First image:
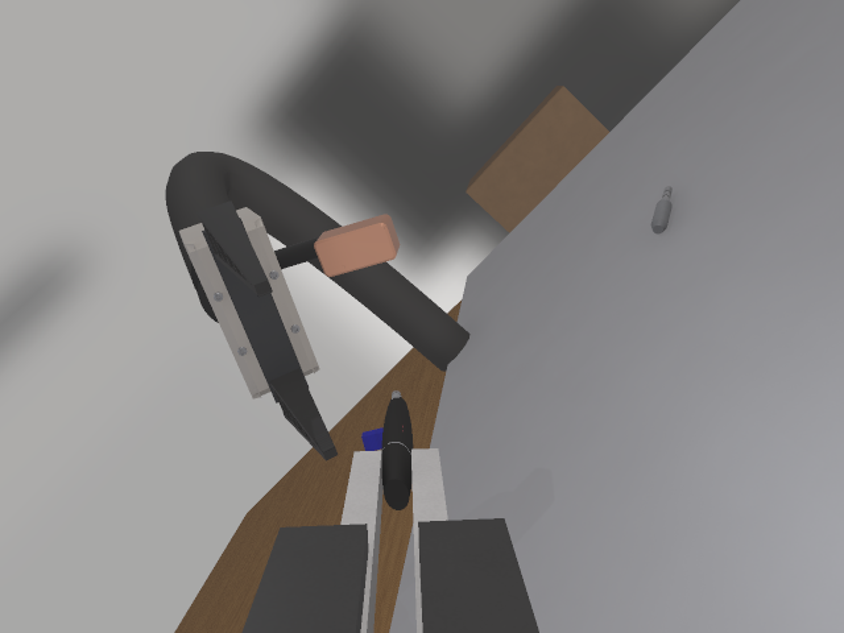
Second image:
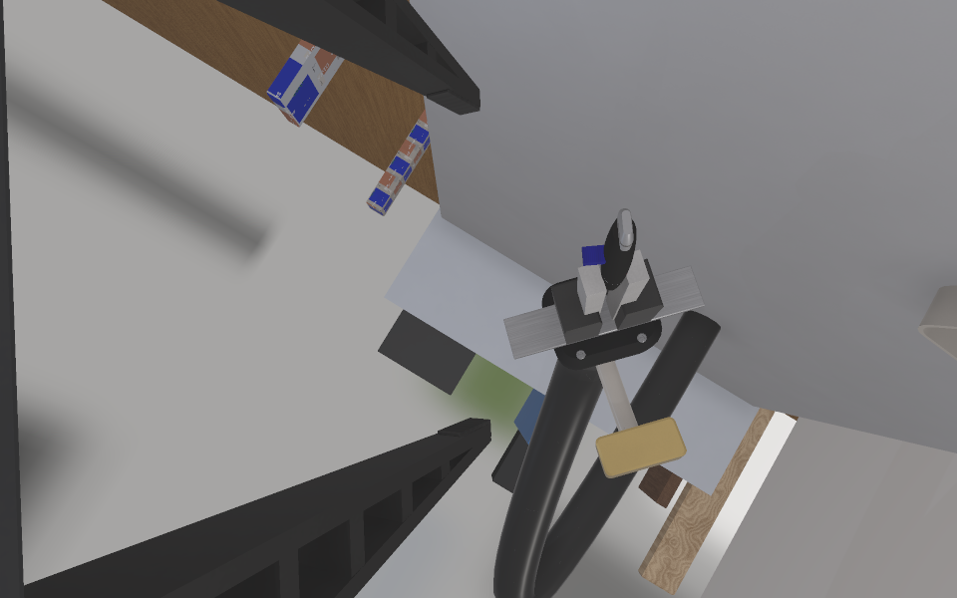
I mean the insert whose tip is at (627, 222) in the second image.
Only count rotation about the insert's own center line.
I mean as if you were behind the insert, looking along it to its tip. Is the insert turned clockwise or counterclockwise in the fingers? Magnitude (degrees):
12° counterclockwise
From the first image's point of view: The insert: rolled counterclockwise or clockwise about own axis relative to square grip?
Counterclockwise
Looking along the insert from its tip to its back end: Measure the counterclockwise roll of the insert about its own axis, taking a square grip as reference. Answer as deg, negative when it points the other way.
-12
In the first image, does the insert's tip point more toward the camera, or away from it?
Away
